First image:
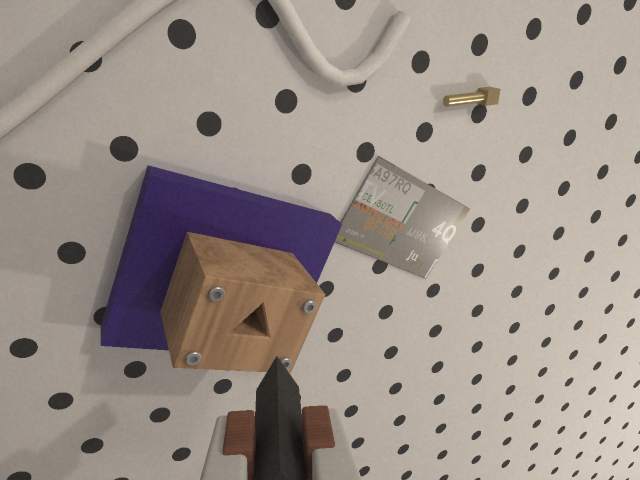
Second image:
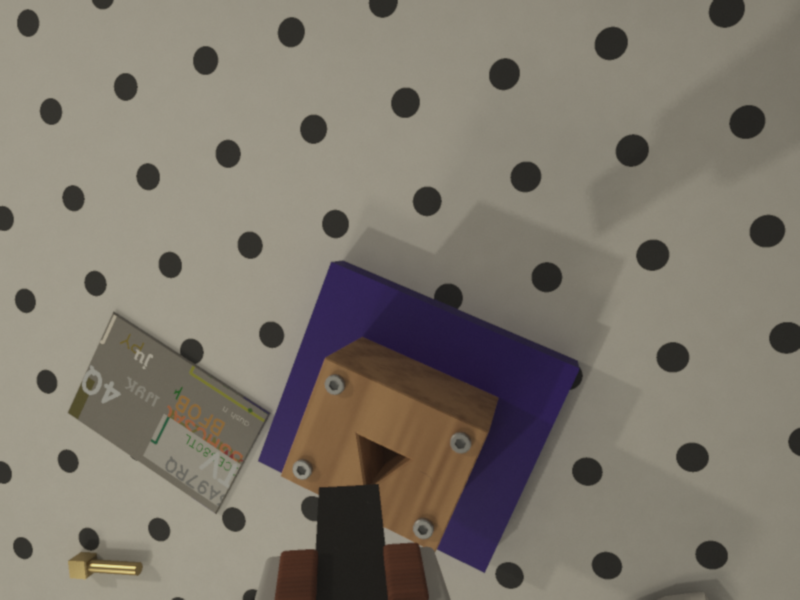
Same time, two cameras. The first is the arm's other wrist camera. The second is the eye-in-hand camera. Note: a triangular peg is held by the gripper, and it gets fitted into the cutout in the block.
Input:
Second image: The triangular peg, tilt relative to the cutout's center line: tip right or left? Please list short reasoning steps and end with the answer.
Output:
Tip at [349, 499]
30 mm back along its center line: [351, 592]
If it were straight, that would be at [300, 565]
The difference has a component of 48.0 px right
At about 5.18 px/mm, that's 48.0 / 5.18 = 9.3 mm
Its back end leans asin(9.3 / 30) = 18° that way, so its tip points left
=> Left

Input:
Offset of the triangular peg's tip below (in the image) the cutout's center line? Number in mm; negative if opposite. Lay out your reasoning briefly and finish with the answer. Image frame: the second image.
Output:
Tip at [349, 499], cutout at [378, 462]
Gap along the axis ≈ 27.1 mm
Pushed straight in, it lands at [379, 459]
Its miss has a component of 3.0 px up in the image
Scale that way ≈ 3.55 px/mm
Offset = 3.0 / 3.55 = 0.8 mm
=> -0.8

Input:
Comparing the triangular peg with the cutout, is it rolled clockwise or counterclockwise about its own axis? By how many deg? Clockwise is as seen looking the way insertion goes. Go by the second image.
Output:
21° counterclockwise

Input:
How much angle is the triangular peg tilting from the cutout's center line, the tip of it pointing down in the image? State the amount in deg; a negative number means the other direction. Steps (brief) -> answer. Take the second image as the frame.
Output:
Tip at [349, 499]
30 mm back along its center line: [351, 592]
If it were straight, that would be at [300, 565]
The difference has a component of 25.9 px down in the image
At about 5.1 px/mm, that's 25.9 / 5.1 = 5.1 mm
Its back end leans asin(5.1 / 30) = 10° that way, so its tip points up in the image
=> -10

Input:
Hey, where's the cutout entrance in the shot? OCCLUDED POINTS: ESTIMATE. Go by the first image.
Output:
[253, 325]

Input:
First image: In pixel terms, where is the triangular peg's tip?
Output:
[277, 376]

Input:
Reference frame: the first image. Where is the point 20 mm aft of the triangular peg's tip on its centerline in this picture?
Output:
[278, 418]

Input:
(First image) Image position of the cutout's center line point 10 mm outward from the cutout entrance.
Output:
[262, 342]

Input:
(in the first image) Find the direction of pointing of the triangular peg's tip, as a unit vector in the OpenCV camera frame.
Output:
[-0.10, -0.28, 0.95]

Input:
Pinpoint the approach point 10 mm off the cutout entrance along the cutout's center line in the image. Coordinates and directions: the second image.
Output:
[368, 475]

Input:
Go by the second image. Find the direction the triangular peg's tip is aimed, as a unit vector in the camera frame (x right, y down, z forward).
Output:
[-0.10, -0.28, 0.95]

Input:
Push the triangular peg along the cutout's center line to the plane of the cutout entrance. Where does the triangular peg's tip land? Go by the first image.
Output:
[253, 327]
